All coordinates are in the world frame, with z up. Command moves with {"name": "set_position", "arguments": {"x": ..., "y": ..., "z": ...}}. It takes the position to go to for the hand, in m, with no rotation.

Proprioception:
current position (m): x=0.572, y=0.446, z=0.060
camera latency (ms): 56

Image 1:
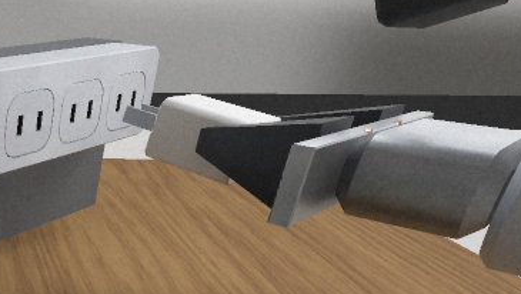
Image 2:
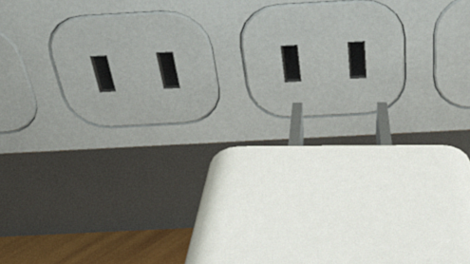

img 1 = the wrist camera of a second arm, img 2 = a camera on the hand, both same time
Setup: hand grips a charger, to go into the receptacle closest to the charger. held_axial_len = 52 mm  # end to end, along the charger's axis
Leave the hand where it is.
{"name": "set_position", "arguments": {"x": 0.572, "y": 0.446, "z": 0.060}}
